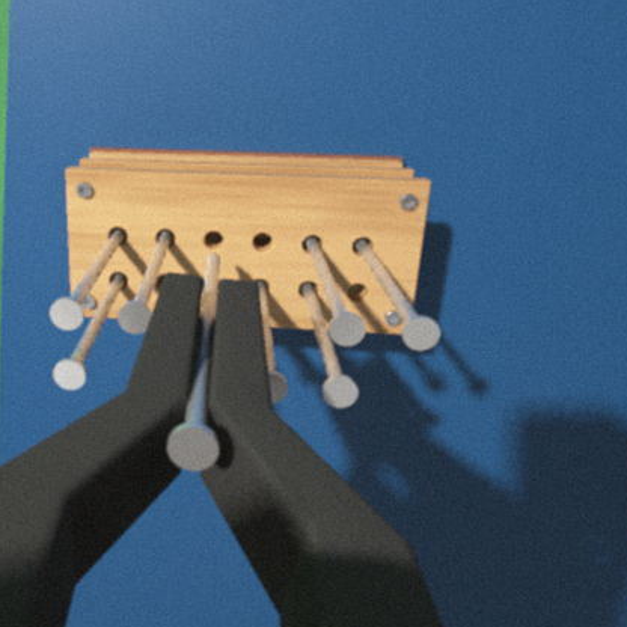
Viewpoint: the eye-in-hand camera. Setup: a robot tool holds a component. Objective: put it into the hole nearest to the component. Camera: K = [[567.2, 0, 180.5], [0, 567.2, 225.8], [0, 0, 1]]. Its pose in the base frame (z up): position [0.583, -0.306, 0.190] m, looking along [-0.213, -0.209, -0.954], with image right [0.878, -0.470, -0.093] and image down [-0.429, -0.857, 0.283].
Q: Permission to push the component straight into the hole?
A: Yes. It's lined up and straight, so guide it straight in.
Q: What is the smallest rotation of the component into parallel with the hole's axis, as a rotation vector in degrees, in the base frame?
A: [0, 0, 0]
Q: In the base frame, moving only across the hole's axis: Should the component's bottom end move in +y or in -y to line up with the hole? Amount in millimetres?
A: +y, 0.3 mm
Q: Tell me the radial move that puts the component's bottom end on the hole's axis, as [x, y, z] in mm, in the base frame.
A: [-0.6, 0.3, 0.0]
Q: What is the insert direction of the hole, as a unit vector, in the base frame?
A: [0.00, 0.00, -1.00]
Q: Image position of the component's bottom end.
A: (214, 252)
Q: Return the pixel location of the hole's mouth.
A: (213, 240)
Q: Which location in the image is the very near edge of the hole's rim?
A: (214, 231)
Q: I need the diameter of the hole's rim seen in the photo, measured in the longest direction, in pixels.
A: 20 px
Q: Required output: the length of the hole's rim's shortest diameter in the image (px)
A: 19 px
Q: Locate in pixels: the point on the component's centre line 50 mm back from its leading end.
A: (204, 343)
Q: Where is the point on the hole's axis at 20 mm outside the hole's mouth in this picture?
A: (210, 265)
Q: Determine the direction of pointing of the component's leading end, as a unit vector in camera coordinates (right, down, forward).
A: [0.09, -0.29, 0.95]
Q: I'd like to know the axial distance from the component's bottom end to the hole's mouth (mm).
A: 10.4 mm
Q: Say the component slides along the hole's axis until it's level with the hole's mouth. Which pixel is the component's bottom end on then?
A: (216, 240)
